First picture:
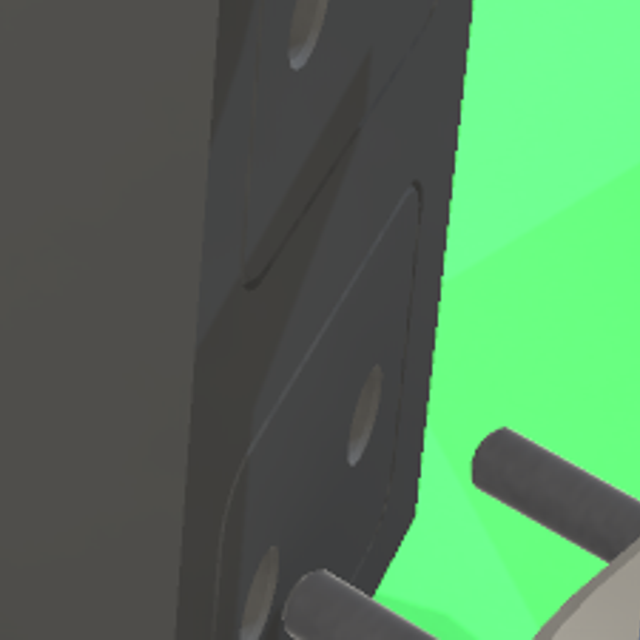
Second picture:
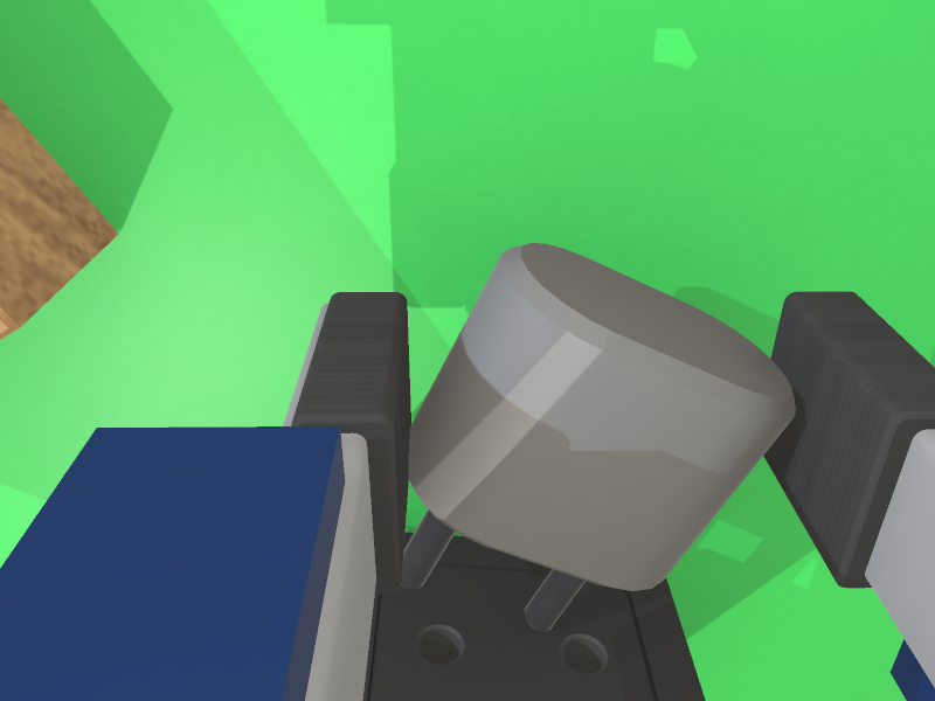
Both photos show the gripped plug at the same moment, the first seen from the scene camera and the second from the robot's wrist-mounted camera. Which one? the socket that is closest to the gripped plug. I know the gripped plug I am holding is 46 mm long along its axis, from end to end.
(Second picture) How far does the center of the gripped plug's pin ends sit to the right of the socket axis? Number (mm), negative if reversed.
-6.2

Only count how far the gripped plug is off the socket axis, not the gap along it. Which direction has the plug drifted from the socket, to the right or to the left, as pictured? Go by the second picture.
It has drifted to the left.

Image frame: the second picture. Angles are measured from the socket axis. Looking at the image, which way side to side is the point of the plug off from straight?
Left

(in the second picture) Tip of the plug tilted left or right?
Left

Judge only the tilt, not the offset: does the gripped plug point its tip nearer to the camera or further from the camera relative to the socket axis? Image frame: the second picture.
Nearer

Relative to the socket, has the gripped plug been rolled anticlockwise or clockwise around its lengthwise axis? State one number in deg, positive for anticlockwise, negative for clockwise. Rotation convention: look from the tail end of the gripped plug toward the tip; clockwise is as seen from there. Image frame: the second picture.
0

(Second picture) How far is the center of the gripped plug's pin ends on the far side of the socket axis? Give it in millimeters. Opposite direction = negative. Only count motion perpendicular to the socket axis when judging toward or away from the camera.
3.2

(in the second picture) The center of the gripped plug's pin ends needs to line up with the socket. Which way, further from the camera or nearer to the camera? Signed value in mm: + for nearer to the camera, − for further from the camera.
3.2

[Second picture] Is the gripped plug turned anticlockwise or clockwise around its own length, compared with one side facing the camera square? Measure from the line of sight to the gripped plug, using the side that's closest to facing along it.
Anticlockwise
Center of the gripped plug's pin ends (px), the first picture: (396, 523)
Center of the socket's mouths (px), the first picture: (314, 504)
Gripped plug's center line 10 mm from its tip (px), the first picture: (527, 601)
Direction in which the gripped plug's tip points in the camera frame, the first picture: [-0.75, -0.36, 0.55]
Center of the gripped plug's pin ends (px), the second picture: (473, 599)
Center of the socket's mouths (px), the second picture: (512, 648)
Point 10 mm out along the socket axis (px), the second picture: (524, 594)
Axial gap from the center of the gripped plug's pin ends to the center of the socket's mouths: 3.8 mm
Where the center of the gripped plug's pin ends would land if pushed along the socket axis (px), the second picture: (470, 619)
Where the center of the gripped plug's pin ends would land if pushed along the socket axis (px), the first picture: (338, 506)

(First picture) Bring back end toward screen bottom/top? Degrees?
Toward screen top, 13°

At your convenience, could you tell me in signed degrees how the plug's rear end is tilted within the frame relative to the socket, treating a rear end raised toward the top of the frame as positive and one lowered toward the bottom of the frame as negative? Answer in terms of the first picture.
-13°
